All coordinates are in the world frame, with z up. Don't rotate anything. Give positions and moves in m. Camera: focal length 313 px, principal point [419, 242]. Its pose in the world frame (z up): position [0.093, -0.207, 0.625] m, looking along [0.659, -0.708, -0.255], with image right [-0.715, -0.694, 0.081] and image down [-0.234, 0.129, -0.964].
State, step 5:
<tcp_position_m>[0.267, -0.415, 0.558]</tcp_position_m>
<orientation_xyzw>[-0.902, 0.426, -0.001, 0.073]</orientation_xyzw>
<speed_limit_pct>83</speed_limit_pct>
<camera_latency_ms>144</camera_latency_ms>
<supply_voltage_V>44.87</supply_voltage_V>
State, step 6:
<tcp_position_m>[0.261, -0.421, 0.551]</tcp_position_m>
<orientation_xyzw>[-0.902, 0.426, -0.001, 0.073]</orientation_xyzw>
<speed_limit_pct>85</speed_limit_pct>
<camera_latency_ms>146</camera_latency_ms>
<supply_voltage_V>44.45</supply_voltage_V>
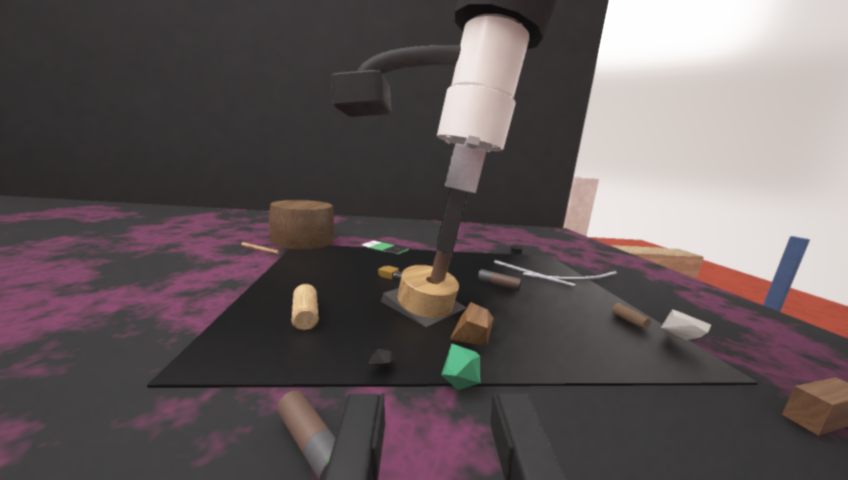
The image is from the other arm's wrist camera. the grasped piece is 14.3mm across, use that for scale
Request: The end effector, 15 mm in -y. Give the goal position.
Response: [0.261, -0.436, 0.551]
